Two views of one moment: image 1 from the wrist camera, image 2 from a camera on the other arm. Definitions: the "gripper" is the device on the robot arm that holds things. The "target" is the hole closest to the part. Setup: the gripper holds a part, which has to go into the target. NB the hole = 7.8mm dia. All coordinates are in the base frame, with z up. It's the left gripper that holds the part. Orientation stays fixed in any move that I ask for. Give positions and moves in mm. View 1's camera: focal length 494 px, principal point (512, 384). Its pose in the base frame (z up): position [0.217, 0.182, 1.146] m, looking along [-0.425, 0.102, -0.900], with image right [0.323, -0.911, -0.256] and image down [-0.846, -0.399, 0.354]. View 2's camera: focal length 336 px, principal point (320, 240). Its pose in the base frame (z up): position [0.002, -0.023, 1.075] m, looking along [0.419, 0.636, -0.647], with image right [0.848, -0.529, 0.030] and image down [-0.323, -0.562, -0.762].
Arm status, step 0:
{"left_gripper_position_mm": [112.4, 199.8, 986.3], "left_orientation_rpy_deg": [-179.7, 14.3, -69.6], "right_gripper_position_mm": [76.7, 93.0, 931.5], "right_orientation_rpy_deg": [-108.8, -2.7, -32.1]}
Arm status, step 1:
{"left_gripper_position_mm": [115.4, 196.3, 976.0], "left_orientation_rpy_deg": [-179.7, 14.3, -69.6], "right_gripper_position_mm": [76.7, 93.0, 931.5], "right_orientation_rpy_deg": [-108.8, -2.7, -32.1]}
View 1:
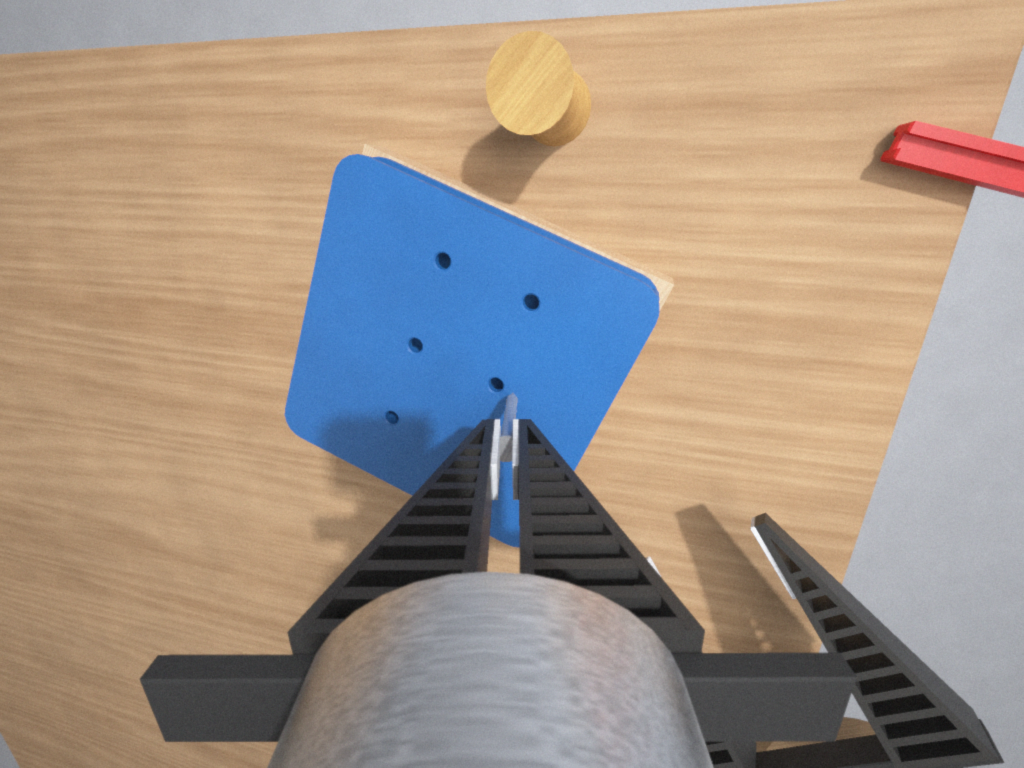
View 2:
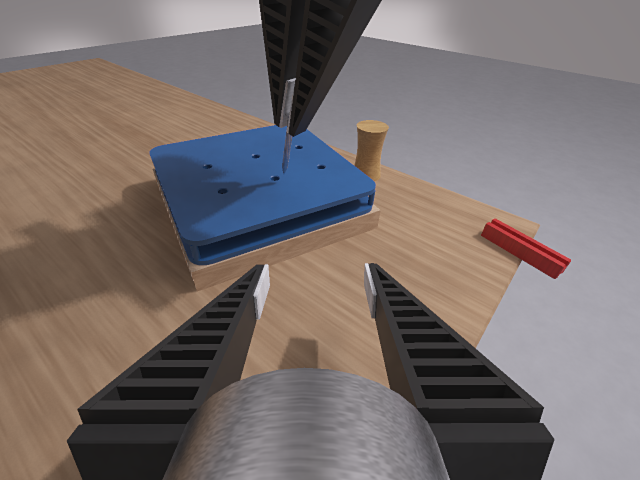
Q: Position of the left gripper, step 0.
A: [112.4, 199.8, 986.3]

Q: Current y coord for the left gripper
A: 196.3 mm

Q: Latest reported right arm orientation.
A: [-108.8, -2.7, -32.1]

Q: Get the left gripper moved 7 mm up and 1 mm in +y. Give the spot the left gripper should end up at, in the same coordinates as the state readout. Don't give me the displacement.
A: [115.4, 197.3, 983.0]
